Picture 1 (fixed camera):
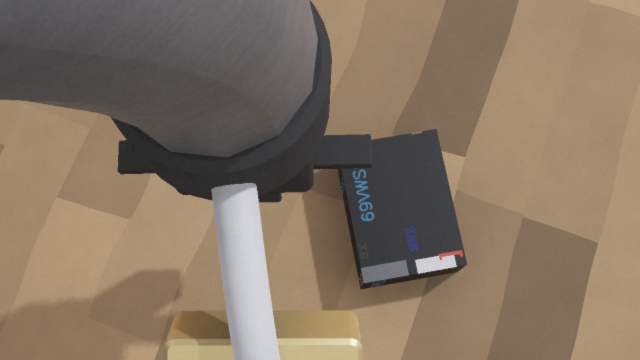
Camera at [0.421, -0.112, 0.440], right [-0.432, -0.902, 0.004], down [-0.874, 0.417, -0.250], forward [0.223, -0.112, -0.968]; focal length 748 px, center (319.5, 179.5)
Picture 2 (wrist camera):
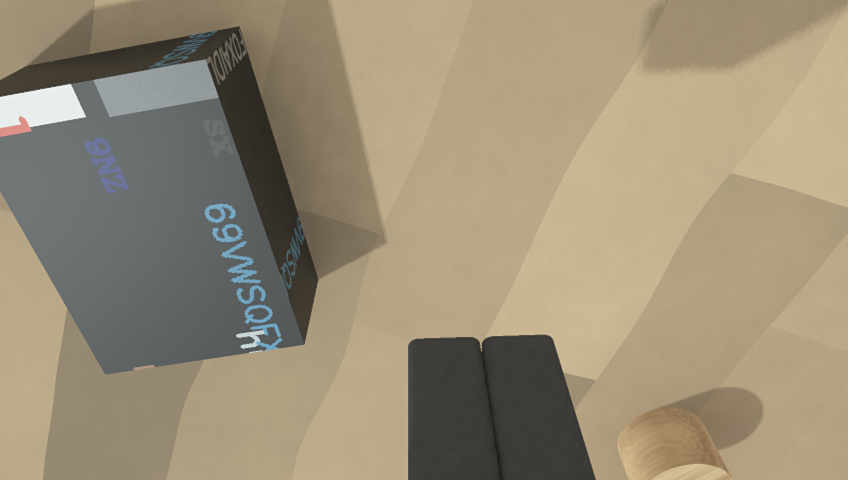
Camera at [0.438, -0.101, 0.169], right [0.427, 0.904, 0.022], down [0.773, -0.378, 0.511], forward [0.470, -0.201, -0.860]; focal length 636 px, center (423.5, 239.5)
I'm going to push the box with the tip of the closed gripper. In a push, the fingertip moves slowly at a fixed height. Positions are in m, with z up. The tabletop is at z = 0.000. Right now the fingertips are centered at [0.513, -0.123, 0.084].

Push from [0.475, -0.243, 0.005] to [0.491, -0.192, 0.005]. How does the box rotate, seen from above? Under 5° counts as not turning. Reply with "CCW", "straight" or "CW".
CCW
